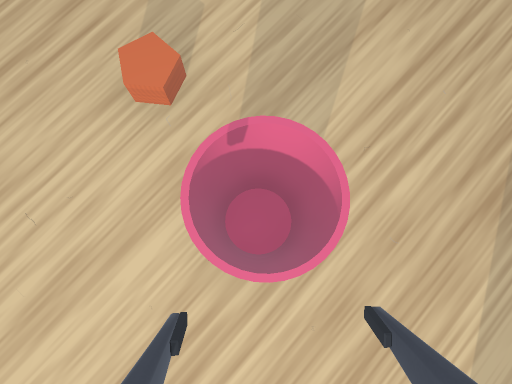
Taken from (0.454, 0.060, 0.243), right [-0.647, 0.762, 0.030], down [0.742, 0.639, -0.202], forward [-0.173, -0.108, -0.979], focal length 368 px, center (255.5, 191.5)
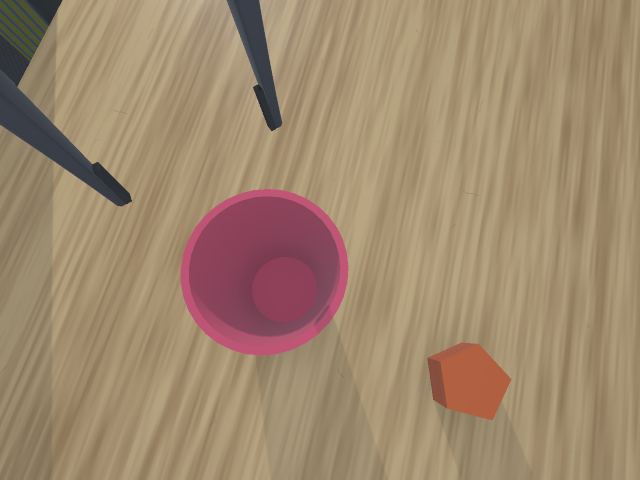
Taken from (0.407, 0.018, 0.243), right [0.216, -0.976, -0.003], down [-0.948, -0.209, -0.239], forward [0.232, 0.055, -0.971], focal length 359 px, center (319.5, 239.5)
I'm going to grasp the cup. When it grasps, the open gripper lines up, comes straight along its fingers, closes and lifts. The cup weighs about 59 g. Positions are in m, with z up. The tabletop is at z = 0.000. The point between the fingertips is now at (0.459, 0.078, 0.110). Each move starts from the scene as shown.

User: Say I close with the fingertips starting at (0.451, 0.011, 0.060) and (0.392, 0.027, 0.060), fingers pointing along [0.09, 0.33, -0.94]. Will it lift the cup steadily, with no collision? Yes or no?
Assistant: No

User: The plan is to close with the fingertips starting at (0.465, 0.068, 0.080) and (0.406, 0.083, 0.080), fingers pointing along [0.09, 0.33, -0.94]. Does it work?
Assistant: No

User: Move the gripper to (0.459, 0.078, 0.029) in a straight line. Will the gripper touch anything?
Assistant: No.

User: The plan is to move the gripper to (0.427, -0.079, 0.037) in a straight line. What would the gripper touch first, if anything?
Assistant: The cup

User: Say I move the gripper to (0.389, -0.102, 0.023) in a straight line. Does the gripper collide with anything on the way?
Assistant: Yes

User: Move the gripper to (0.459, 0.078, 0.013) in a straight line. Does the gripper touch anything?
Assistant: No.

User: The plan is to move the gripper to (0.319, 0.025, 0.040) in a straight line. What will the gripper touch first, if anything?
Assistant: The cup
